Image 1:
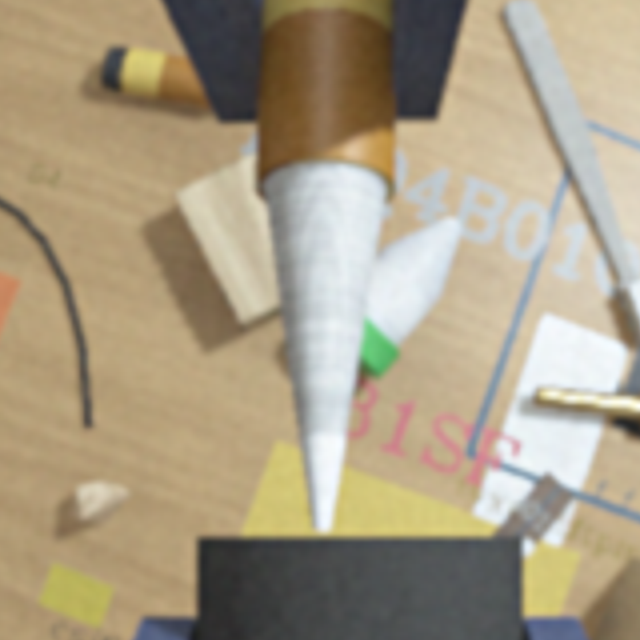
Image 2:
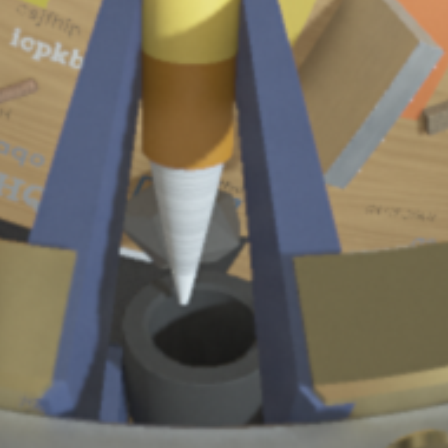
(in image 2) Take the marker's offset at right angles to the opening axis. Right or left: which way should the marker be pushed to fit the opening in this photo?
It should be pushed to the right.
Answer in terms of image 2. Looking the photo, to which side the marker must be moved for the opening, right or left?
Right
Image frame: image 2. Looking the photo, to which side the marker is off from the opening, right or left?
Left
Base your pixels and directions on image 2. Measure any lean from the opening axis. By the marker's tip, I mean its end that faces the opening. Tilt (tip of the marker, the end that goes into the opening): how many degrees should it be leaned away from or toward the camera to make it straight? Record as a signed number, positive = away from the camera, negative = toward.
6°
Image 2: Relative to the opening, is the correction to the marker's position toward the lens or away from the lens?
Toward the lens
